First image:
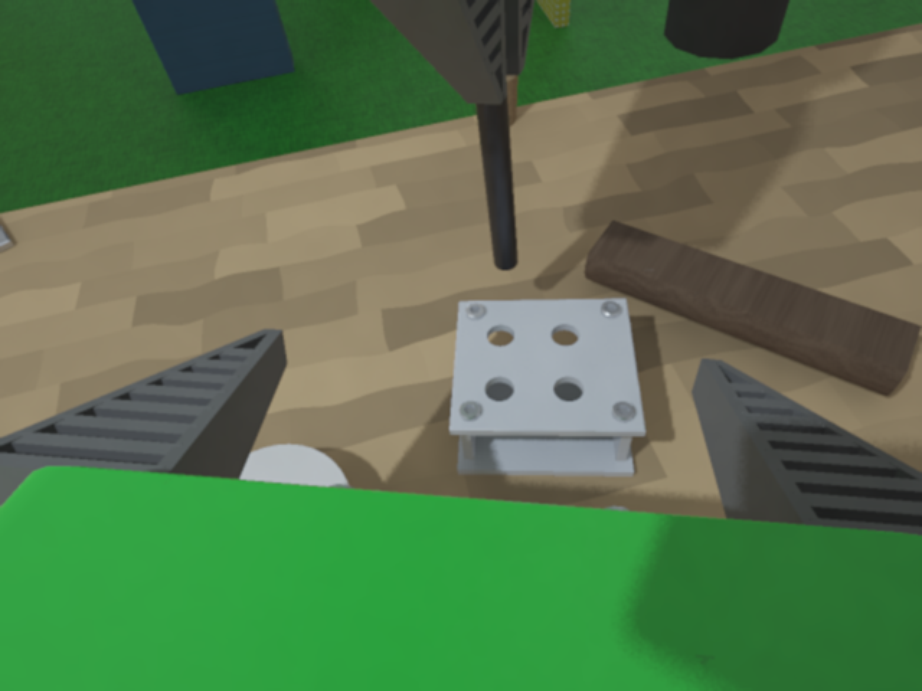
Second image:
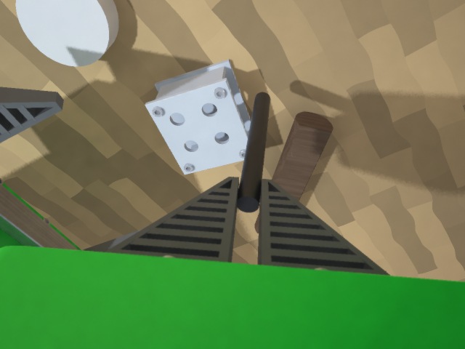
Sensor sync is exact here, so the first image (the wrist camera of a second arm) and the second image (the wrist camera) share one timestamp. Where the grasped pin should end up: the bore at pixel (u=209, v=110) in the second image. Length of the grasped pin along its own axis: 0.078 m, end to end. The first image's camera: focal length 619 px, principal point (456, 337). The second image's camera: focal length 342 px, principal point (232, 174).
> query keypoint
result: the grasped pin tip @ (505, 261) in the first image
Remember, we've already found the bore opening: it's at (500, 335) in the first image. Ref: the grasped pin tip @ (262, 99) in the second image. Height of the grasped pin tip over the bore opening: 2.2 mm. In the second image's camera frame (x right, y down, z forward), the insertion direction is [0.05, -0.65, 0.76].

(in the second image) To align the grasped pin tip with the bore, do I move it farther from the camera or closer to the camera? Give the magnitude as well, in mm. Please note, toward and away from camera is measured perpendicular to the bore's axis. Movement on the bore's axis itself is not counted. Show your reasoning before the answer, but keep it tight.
The second image: tip at (262, 99), bore at (209, 110)
The first image: tip at (505, 261), bore at (500, 335)
Let g be the gap along the axis, d the offset away from the second image's camera, and s the offset to the right in the second image
s ≈ 28.0 mm
In the second image it looks -11.2 mm out along the axis: 0.51 g + 0.85 d - 0.12 s = -11.2
In the first image it looks 24.7 mm out along the axis: 0.62 g - 0.35 d + 0.7 s = 24.7
Solving: g = 2.3 mm, d = -10.6 mm
Answer: farther, 10.6 mm

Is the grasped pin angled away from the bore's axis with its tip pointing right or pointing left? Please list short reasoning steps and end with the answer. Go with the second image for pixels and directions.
Tip at (262, 99)
50 mm back along its center line: (254, 157)
If it were straight, that would be at (265, 157)
The difference has a component of 10.5 px left
At about 2.41 px/mm, that's 10.5 / 2.41 = 4.4 mm
Its tail end leans asin(4.4 / 50) = 5° that way, so its tip points right
Answer: right
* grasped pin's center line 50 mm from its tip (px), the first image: (495, 139)
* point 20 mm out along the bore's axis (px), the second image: (205, 130)
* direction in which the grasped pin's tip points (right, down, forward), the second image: [0.13, -0.65, 0.75]
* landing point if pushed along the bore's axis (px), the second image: (262, 97)
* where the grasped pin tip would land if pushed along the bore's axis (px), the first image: (506, 265)

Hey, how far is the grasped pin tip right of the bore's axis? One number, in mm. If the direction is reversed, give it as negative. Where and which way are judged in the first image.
2.8

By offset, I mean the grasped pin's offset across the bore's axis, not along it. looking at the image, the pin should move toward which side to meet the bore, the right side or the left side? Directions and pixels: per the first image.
the left side
